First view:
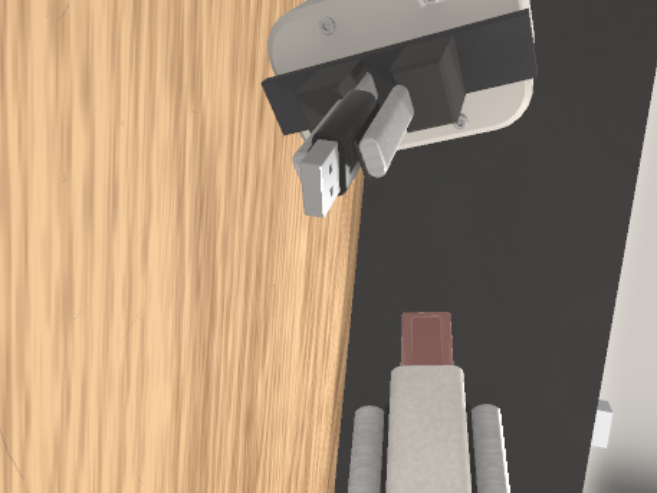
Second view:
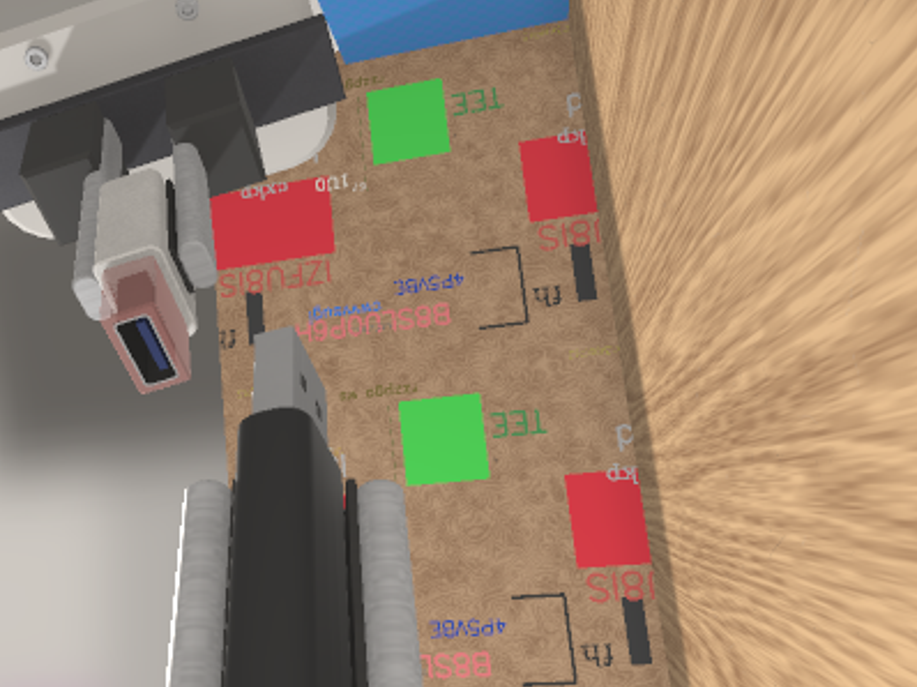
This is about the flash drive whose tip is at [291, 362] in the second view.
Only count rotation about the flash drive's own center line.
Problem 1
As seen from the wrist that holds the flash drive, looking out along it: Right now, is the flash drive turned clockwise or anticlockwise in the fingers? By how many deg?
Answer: anticlockwise, 19.4°
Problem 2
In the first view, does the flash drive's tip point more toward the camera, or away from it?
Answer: toward
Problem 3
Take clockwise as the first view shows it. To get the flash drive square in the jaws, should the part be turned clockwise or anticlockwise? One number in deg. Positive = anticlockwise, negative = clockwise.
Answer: 19.4
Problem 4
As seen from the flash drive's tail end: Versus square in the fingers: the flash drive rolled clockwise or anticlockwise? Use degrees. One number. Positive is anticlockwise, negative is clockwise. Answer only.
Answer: 19.4
